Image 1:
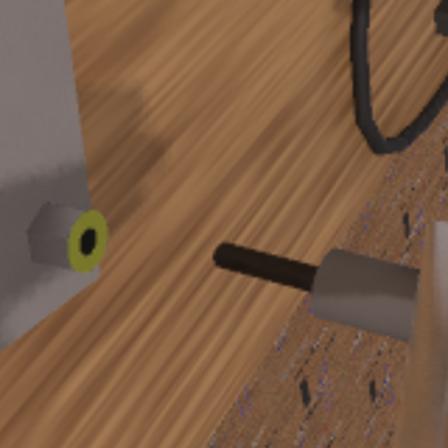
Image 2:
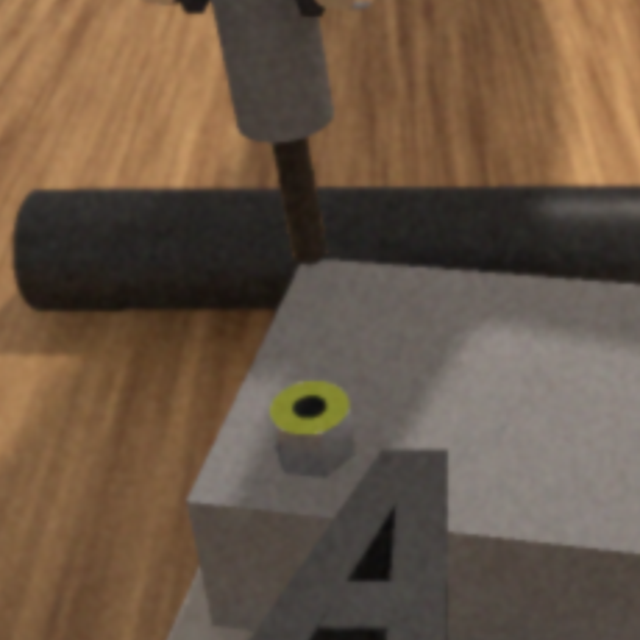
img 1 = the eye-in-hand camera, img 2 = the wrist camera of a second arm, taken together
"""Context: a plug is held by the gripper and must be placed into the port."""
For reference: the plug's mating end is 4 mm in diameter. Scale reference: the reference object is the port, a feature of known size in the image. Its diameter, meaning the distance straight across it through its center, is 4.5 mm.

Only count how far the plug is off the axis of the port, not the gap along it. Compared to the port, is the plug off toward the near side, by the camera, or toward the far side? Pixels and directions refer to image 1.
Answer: Toward the near side, 1 mm.
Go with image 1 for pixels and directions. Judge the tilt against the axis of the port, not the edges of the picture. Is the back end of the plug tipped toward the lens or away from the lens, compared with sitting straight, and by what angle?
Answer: Away from the lens, 2°
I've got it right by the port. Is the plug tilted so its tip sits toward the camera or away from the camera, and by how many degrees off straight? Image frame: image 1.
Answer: Tip toward the camera, 2°
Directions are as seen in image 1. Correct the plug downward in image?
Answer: Yes
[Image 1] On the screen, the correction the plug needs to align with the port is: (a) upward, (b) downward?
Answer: (b) downward
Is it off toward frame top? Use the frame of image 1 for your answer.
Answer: Yes
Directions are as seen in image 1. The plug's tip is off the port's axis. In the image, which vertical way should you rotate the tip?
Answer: Down
